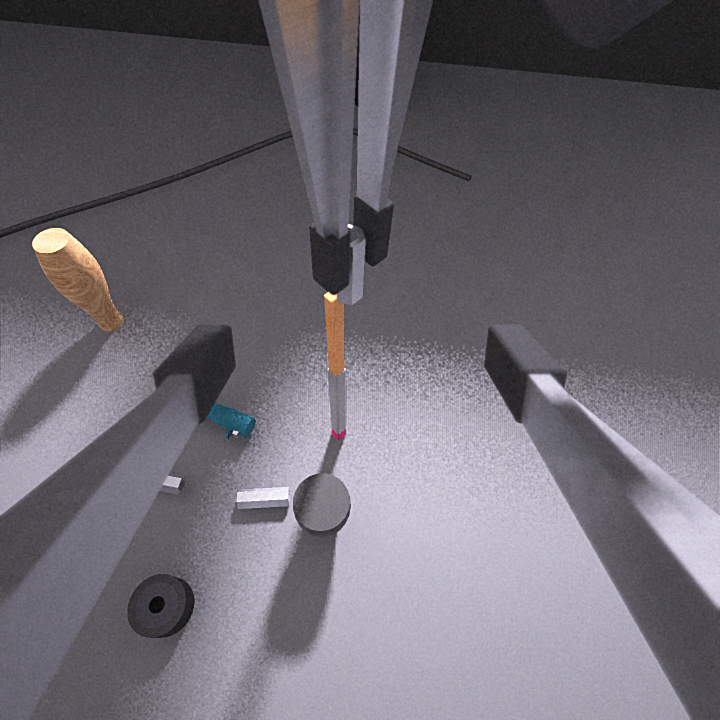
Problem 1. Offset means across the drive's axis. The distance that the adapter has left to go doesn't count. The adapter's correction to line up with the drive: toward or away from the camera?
Away

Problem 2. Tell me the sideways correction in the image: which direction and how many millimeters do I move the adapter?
Left, 6.2 mm

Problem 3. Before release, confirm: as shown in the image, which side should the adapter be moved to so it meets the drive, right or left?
Left

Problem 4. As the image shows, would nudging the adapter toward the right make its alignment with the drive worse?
Yes
